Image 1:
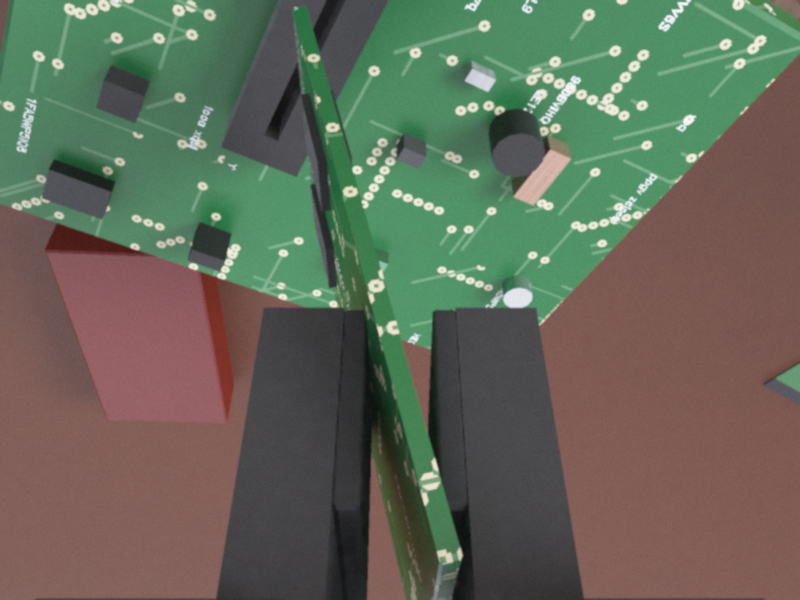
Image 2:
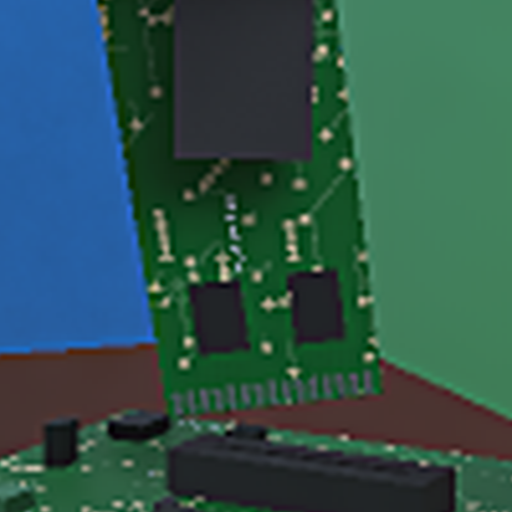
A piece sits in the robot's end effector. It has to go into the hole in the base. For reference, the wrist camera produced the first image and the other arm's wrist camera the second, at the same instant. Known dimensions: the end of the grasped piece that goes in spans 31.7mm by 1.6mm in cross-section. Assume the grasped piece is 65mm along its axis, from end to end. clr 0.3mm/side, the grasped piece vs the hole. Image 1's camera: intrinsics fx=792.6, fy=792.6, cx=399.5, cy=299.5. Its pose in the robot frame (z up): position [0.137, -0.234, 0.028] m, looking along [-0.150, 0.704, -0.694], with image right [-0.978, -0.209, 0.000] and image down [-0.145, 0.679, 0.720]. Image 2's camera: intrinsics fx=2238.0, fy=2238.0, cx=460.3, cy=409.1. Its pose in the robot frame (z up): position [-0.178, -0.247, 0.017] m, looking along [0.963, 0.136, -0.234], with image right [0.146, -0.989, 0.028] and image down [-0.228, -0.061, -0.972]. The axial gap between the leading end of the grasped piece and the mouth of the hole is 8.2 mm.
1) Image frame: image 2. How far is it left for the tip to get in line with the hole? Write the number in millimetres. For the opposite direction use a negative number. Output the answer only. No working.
-5.1
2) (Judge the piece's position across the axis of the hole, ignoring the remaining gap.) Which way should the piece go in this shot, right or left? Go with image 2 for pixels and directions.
It should go right.
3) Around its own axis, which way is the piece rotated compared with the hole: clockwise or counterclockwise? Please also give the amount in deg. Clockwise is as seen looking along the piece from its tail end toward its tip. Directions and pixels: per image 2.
Counterclockwise, 27°
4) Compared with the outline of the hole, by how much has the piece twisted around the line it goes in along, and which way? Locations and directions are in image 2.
Anticlockwise, 27°.
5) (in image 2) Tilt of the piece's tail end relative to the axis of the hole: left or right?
Left
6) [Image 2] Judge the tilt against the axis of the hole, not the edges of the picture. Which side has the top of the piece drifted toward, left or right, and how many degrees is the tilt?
Left, 8°
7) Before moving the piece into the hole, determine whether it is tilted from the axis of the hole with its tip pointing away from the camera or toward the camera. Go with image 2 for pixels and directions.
Away
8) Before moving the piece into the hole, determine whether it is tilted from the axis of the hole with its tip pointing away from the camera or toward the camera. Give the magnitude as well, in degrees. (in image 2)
Away, 13°
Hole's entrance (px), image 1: [314, 46]
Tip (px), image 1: [309, 114]
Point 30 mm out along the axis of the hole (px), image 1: [292, 188]
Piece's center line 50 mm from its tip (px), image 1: [398, 463]
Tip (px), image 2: [275, 403]
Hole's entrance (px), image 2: [310, 458]
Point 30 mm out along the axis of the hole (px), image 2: [312, 258]
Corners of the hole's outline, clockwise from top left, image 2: [211, 446], [218, 443], [411, 470], [405, 474]
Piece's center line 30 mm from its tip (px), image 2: [248, 215]
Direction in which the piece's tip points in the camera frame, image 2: [0.09, 0.88, 0.46]
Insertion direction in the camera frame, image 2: [-0.03, 0.97, 0.23]
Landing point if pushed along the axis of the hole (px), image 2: [275, 457]
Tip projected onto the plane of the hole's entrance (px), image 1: [314, 81]
